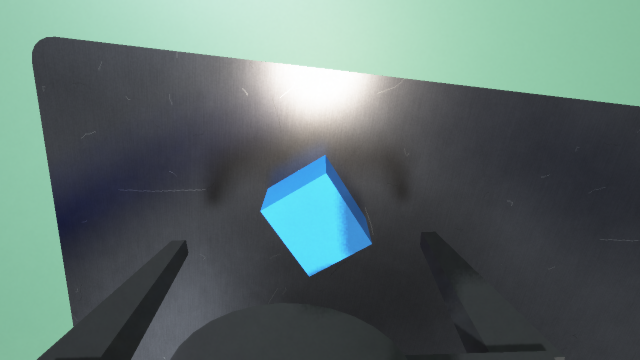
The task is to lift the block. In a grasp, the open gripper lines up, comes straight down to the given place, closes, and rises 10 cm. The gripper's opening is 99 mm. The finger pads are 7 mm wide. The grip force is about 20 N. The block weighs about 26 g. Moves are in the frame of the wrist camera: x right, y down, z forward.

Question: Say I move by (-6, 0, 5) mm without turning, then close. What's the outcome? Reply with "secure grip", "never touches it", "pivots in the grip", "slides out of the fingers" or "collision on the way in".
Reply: secure grip

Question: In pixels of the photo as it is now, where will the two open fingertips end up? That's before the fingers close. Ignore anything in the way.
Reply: (177, 244) and (403, 237)

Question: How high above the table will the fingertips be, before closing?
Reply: 20 mm

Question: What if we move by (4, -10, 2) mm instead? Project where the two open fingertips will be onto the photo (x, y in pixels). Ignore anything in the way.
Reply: (198, 221) and (429, 214)

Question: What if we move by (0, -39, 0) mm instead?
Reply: (187, 155) and (420, 147)

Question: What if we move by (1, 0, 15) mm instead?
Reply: (200, 240) and (413, 233)

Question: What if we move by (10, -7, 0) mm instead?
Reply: (211, 228) and (444, 220)

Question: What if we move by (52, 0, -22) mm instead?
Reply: (307, 256) and (578, 247)
